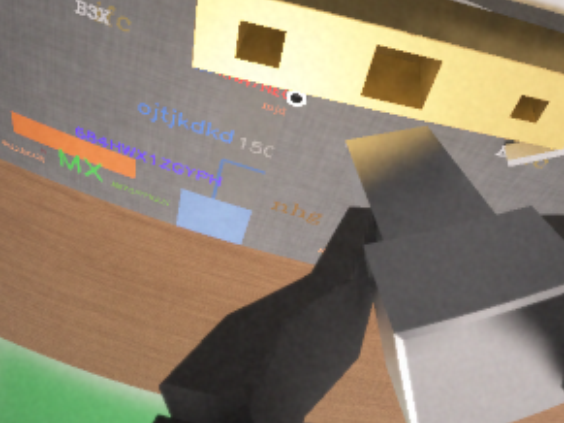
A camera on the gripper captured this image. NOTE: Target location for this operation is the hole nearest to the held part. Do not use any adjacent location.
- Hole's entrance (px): [400, 78]
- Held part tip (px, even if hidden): [390, 168]
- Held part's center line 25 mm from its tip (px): [410, 207]
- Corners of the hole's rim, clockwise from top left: [376, 44], [443, 61], [422, 110], [360, 95]
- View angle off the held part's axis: 30 degrees
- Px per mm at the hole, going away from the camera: 2.0
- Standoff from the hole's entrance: 50.1 mm
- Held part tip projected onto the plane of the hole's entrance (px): [392, 72]

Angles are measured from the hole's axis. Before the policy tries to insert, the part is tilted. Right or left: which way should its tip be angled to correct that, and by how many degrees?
Right, 14 degrees

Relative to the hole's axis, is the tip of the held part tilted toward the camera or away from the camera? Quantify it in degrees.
Away, 21 degrees

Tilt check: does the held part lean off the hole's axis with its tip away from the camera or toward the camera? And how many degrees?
Away, 21 degrees

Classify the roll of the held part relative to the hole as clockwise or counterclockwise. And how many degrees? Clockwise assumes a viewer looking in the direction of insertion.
Counterclockwise, 19 degrees

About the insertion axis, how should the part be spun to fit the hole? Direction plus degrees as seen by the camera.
CW 19°

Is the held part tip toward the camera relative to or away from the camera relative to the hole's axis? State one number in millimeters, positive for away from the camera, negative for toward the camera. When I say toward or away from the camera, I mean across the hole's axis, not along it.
-3.1

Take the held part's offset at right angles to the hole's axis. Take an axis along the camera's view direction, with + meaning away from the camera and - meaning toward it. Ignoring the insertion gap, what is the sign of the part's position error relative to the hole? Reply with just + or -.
-

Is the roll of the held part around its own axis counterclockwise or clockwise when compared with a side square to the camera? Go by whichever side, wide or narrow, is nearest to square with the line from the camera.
Clockwise
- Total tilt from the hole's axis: 25 degrees
